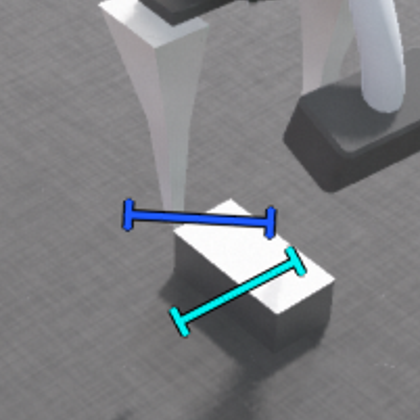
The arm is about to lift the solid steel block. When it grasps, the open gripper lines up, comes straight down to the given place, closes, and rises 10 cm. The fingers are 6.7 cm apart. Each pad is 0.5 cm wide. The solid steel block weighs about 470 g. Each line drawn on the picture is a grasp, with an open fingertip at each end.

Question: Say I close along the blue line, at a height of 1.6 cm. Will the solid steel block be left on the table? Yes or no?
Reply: Yes
